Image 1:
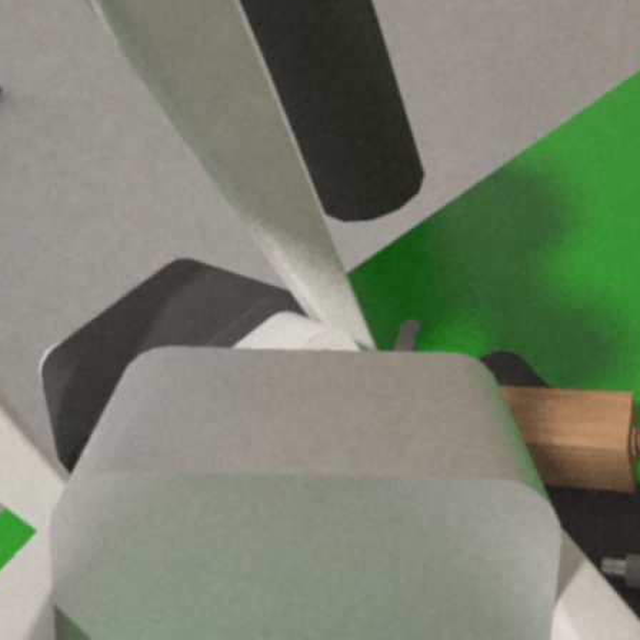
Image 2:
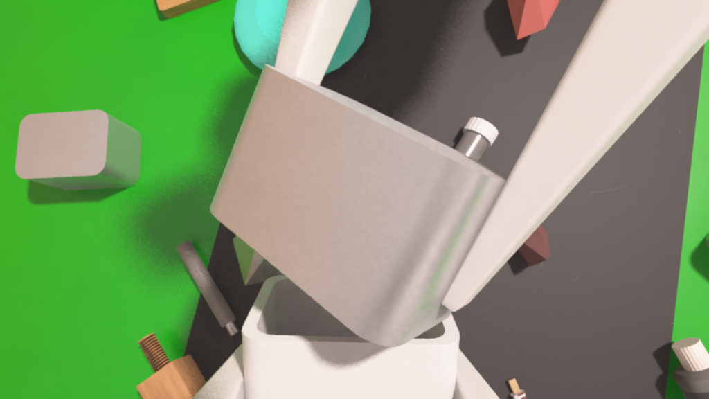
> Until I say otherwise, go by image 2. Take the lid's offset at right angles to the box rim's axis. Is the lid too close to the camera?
Yes.
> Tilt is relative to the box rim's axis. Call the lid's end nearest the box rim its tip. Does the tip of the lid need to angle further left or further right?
Further right
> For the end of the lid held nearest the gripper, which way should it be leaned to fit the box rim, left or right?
left
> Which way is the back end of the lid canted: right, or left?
It's canted right.
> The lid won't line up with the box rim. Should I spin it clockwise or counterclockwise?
Spin it 35° counterclockwise.
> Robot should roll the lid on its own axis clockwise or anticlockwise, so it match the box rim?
anticlockwise
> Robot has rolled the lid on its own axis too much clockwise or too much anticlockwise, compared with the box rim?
clockwise
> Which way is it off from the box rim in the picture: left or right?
Left
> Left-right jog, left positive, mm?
-5.0 mm
